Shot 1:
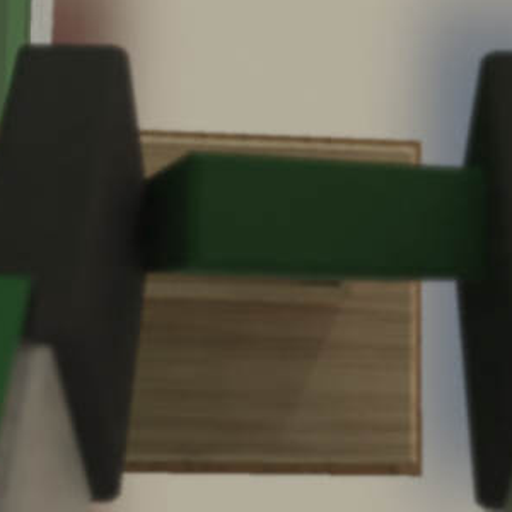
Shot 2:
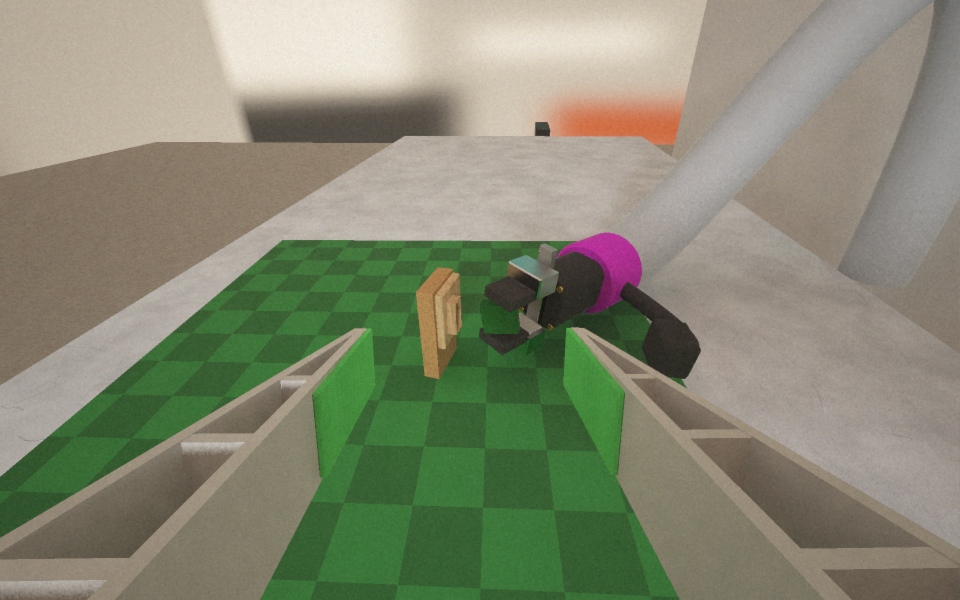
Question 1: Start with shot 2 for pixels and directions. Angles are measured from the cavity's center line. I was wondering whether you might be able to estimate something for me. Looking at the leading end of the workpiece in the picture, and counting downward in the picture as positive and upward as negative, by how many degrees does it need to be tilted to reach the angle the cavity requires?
-9°
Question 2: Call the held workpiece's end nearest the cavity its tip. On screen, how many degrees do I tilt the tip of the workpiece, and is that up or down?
9°, up
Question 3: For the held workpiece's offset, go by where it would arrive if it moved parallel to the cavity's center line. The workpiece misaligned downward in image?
No
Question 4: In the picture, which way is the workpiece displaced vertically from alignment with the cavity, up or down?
Up
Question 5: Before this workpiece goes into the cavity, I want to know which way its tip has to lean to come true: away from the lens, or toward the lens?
Toward the lens
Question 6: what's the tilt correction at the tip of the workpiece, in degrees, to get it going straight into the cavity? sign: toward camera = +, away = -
+3°
